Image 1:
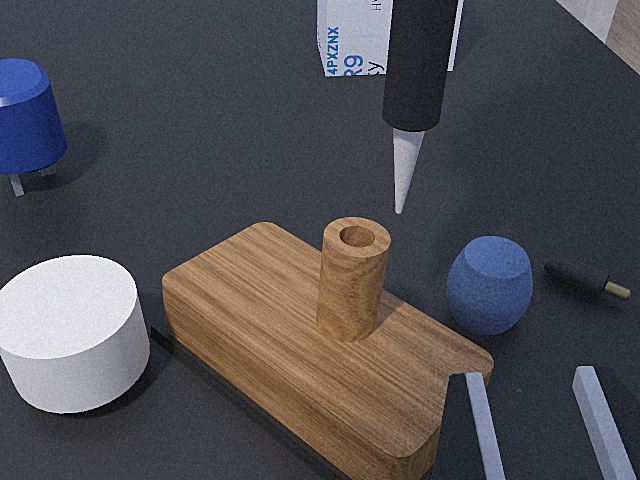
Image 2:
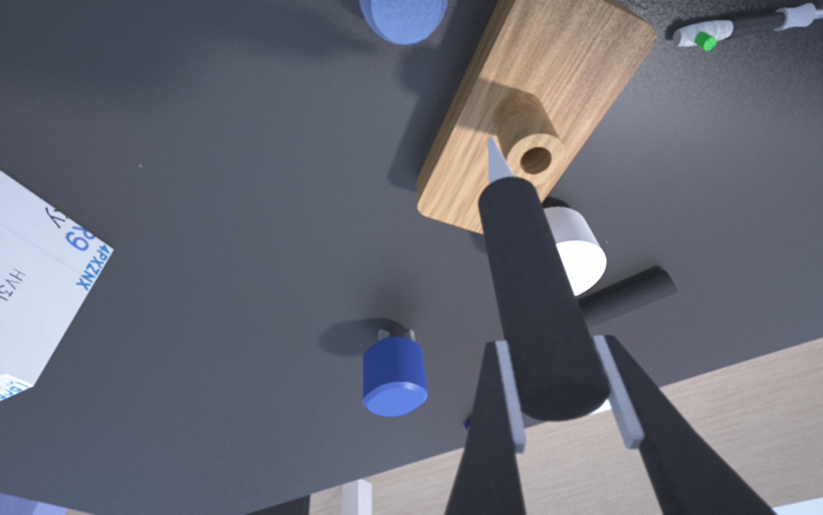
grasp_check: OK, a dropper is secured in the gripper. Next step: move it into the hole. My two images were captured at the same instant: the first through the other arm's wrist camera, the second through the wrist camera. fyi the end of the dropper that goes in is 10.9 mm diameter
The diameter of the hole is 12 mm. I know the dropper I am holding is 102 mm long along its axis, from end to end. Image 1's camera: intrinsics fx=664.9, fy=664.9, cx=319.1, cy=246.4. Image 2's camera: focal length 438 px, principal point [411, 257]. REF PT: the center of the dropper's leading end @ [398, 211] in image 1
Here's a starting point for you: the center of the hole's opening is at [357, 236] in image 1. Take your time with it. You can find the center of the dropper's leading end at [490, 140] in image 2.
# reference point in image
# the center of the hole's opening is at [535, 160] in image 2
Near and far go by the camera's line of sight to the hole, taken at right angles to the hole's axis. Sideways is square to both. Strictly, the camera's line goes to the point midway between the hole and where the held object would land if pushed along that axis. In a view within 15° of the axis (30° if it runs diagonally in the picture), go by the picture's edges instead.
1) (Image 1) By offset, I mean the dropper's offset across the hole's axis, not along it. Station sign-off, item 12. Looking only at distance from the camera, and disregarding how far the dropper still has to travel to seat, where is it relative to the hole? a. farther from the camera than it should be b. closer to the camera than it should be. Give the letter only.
a
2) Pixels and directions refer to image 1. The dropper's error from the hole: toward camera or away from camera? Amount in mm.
Away from camera, 16 mm.
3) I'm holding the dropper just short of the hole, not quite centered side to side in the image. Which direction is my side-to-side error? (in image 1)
Rightward.
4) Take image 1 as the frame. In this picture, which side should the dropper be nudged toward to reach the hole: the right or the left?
It should be nudged toward the left.
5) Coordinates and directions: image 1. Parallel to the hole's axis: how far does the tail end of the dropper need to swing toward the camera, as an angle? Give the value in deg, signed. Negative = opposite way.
-1
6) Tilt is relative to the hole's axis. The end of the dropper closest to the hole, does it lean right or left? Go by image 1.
It leans right.
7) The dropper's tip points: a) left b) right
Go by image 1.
b
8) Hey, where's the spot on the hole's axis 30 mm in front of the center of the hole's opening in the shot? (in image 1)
[367, 157]
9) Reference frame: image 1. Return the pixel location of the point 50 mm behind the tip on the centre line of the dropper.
[415, 76]
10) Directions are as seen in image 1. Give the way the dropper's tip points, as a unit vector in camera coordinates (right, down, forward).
[-0.03, 0.79, 0.61]
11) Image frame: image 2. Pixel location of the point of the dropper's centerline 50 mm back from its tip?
[515, 230]
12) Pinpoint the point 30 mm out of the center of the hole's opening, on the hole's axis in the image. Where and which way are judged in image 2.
[554, 207]
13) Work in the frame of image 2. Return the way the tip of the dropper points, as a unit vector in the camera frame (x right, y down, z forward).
[-0.02, -0.70, 0.71]
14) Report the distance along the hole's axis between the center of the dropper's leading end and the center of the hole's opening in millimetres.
1 mm
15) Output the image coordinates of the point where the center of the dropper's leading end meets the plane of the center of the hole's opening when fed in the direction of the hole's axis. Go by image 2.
[489, 138]
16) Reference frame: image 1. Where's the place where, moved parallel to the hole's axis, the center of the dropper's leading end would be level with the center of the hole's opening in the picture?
[398, 214]
